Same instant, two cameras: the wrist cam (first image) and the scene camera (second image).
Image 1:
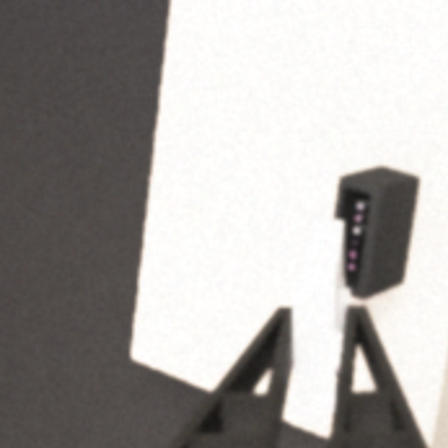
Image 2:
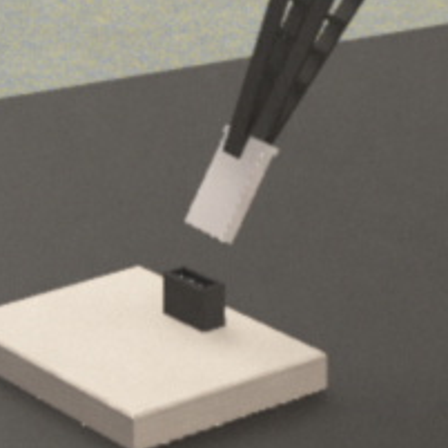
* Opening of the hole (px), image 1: (350, 238)
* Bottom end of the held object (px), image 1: (328, 268)
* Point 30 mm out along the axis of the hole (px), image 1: (231, 278)
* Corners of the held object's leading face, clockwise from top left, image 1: (312, 220), (343, 220), (344, 316), (313, 316)
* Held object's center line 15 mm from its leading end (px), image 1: (321, 309)
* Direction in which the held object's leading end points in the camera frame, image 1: [-0.03, -0.28, 0.96]
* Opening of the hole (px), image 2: (193, 277)
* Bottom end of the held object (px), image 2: (207, 232)
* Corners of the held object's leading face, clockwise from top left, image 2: (184, 221), (193, 225), (231, 244), (221, 240)
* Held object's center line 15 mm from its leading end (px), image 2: (230, 183)
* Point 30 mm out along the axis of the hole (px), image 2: (191, 173)
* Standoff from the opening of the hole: 12 mm
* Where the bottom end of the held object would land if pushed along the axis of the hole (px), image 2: (208, 275)
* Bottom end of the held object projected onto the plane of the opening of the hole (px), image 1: (372, 253)
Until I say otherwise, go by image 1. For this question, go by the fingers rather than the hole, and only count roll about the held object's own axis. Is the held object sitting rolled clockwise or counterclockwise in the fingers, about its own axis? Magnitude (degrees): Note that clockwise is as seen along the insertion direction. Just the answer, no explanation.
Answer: 1 degree clockwise
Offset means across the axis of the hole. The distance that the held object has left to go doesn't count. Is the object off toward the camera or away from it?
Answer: toward
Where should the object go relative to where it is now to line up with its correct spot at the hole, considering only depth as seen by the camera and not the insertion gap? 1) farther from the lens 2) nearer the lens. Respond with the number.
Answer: 1
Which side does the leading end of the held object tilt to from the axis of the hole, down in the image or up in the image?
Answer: Up
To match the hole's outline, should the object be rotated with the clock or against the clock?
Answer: with
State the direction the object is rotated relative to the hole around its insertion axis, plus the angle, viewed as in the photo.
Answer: counterclockwise, 8°
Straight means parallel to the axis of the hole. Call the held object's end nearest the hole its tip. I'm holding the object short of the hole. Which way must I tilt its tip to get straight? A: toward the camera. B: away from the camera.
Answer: A
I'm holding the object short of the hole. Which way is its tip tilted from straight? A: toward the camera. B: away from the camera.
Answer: B
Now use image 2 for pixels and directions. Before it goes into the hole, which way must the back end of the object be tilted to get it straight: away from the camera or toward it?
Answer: The back end must be tilted 17° toward the camera.
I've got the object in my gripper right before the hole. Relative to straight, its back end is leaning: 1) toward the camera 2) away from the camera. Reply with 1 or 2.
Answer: 2
